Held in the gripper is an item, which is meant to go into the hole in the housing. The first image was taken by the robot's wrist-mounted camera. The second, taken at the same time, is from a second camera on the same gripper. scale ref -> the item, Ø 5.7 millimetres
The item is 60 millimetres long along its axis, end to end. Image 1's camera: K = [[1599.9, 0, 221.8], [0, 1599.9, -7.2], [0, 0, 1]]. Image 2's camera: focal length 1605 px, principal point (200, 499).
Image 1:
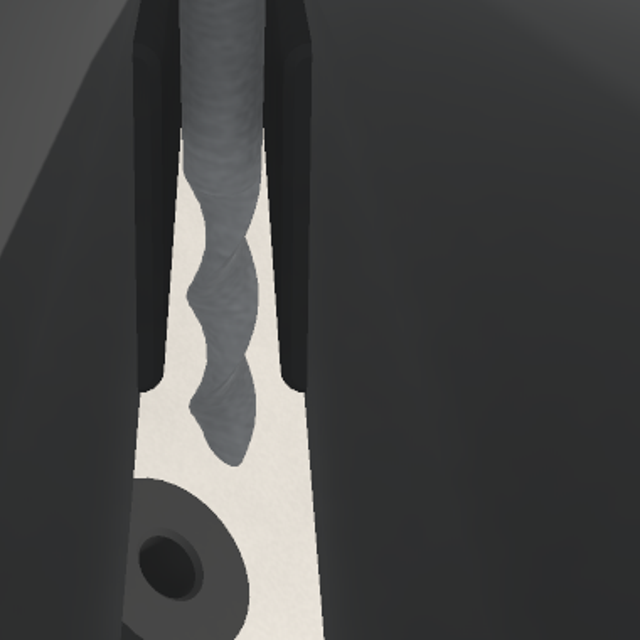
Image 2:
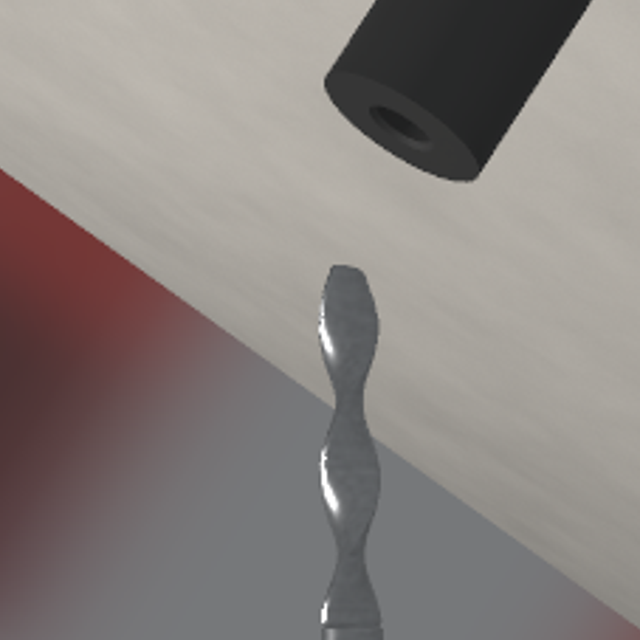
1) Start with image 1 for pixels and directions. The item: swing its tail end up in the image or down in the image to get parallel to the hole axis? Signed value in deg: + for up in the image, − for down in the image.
-23.8
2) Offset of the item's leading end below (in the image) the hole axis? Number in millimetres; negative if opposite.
-5
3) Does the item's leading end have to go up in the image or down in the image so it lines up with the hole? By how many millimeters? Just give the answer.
Down, 5 mm
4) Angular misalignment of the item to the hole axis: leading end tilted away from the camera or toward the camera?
Away
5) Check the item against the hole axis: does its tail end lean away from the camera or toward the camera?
Toward
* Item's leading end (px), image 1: (222, 440)
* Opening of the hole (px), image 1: (170, 563)
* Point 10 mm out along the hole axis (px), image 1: (231, 506)
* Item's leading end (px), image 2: (348, 271)
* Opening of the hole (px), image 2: (400, 128)
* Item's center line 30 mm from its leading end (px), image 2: (351, 589)
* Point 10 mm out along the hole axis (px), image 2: (342, 218)
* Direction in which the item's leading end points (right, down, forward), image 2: [0.00, -0.99, 0.11]
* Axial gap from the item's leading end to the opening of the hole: 13 mm
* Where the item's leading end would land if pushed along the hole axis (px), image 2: (423, 156)
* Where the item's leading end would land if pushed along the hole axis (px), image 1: (142, 518)
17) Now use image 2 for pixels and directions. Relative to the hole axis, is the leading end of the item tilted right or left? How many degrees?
Left, 32.7 degrees
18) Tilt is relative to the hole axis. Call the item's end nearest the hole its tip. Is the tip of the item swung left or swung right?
It's swung left.
